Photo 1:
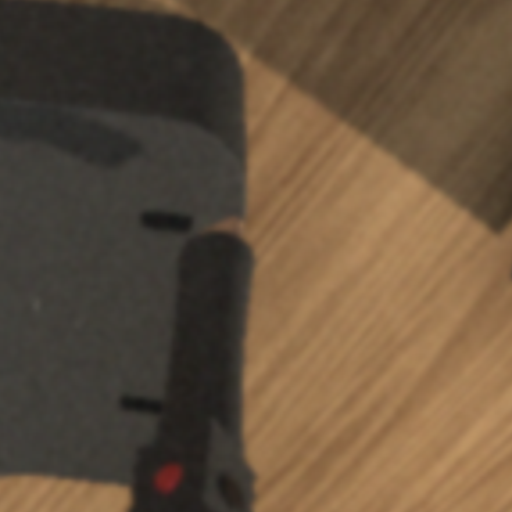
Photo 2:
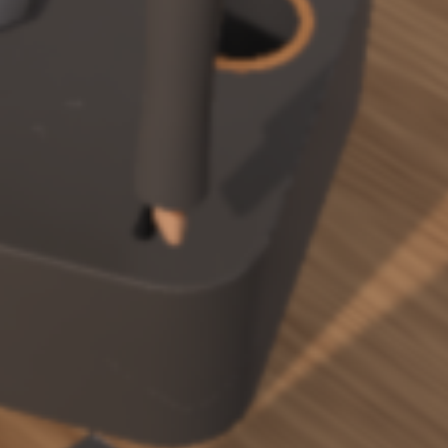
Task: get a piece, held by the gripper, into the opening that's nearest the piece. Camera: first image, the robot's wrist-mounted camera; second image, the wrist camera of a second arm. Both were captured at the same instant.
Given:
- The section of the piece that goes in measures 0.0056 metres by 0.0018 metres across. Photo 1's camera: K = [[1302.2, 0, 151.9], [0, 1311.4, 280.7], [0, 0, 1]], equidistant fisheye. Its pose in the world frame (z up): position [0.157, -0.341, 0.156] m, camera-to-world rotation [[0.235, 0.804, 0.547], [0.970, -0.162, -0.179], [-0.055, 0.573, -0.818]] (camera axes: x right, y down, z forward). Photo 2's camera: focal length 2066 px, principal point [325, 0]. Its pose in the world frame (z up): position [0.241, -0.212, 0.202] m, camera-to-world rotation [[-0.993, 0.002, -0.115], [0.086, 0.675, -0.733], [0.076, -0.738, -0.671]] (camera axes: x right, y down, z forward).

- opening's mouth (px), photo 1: [166, 221]
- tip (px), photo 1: [219, 230]
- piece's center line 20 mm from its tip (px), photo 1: [209, 338]
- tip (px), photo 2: [168, 226]
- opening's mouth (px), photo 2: [149, 219]
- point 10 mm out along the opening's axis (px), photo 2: [151, 158]
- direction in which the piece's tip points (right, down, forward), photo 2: [-0.10, 0.76, 0.64]
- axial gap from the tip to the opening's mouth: 7 mm
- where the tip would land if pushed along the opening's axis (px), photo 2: [167, 266]
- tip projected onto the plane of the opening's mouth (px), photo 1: [220, 199]
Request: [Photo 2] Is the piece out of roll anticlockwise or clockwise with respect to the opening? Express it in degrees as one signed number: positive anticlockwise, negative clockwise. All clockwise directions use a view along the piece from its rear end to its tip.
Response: 39
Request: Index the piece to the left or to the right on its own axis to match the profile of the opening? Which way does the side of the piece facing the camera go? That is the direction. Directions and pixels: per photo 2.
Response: left
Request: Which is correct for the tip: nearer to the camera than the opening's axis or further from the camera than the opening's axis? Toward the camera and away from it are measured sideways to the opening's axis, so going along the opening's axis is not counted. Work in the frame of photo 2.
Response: nearer
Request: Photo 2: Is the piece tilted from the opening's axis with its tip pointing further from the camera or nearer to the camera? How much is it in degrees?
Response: 2 deg nearer
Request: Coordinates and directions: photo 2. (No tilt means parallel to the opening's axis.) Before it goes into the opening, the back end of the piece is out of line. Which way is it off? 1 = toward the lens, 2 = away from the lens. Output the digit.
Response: 2
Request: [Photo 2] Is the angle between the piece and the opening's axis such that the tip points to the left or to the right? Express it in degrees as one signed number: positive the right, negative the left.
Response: -1
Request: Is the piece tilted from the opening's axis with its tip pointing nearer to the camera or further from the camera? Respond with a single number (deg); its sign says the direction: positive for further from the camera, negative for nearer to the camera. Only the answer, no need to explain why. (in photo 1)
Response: 1
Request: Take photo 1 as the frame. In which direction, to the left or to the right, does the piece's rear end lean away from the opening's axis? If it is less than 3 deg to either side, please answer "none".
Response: none
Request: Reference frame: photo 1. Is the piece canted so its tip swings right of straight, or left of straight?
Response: Right
